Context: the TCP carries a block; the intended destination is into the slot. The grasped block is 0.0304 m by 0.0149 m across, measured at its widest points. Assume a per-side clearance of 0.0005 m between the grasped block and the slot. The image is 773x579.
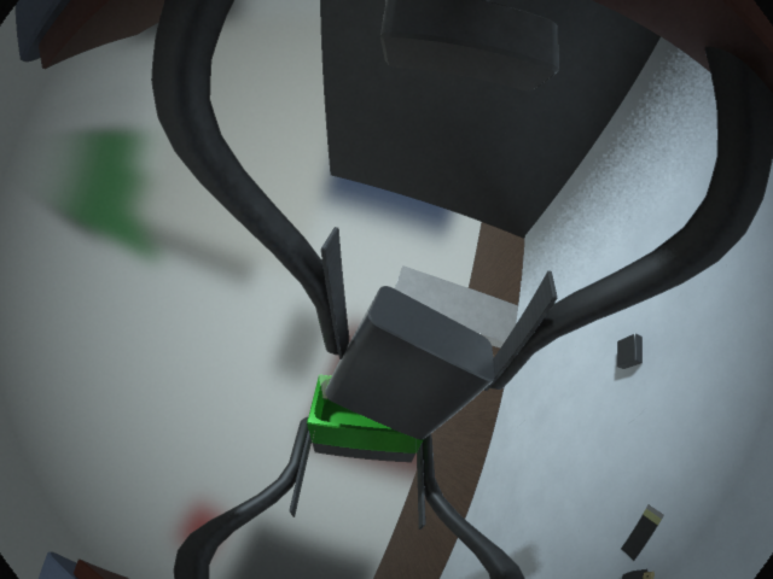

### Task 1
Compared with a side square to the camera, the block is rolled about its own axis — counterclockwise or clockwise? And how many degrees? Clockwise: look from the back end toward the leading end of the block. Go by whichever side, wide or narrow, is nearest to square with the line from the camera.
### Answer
Counterclockwise, 19°

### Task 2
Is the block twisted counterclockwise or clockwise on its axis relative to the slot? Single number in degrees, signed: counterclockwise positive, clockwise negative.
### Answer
-11

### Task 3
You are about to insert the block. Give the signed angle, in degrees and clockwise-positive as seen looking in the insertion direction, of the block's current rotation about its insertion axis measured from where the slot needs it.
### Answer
+11°

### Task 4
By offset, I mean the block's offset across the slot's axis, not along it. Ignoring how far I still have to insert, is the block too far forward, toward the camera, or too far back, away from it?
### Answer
It's too far forward.

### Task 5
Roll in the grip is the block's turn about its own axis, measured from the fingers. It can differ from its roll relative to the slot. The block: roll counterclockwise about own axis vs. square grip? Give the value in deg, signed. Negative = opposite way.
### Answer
1

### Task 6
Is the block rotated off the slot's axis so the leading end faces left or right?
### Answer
Left

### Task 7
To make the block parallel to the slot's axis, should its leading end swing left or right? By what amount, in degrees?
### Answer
Right, 19°
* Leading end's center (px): (381, 400)
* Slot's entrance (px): (368, 404)
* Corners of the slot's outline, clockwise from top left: (322, 377), (418, 387), (420, 430), (312, 419)
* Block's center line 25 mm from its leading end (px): (428, 344)
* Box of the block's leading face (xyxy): [321, 358, 431, 442]
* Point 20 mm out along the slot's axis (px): (372, 362)
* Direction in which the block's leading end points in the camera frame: [-0.42, 0.74, 0.52]
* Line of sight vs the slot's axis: 32°
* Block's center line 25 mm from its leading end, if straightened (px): (391, 338)
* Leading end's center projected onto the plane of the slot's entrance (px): (379, 414)
